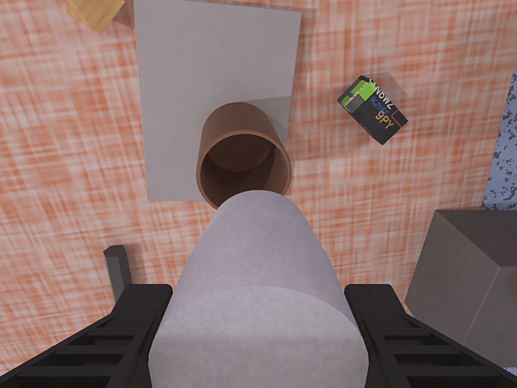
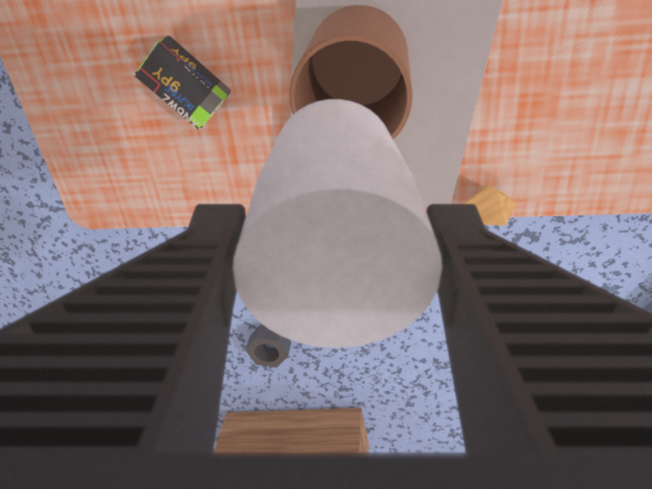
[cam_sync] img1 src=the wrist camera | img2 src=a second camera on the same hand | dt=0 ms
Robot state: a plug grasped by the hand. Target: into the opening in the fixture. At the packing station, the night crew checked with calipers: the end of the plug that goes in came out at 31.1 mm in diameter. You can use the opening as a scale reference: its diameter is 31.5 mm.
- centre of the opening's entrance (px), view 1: [244, 176]
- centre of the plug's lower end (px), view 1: [258, 235]
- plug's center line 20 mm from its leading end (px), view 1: [258, 284]
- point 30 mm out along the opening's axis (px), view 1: [251, 220]
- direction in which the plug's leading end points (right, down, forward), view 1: [0.00, -0.40, 0.92]
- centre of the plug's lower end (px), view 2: [333, 155]
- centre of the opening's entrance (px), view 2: [350, 99]
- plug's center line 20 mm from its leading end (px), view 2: [335, 205]
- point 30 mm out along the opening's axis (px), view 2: [341, 142]
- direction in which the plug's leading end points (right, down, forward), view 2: [0.00, -0.62, 0.79]
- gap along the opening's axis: 37.7 mm
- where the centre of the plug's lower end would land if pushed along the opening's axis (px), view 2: [345, 99]
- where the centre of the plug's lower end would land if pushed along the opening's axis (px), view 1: [247, 176]

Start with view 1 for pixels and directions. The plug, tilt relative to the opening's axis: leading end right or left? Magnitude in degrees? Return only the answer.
5° right

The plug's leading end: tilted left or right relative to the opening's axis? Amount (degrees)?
5° right

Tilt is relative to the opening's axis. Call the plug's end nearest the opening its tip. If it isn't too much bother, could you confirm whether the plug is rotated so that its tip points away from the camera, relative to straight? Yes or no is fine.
Yes

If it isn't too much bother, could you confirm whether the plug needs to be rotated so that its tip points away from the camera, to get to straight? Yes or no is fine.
No

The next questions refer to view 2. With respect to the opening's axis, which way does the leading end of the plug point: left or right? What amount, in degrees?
6° left
